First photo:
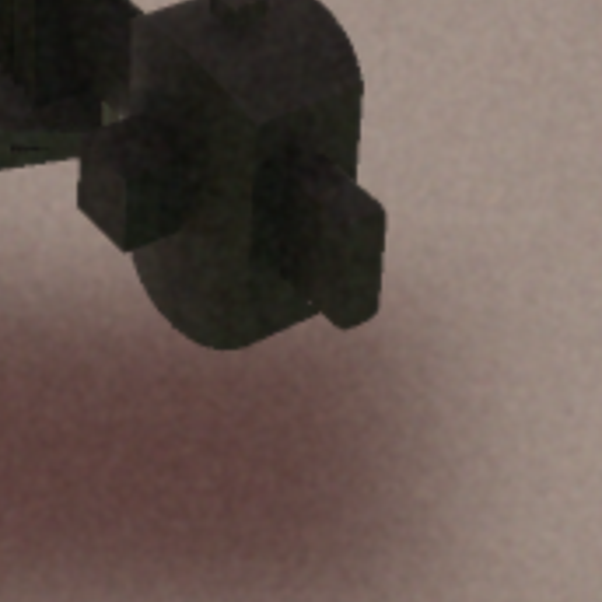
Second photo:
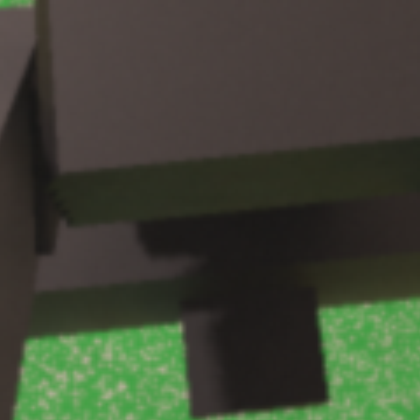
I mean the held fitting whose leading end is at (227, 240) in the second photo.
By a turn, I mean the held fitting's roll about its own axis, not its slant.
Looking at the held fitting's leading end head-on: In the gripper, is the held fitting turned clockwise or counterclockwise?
Clockwise
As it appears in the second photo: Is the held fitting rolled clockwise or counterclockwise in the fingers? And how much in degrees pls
6° counterclockwise
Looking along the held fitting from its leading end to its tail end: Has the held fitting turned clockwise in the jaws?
Yes
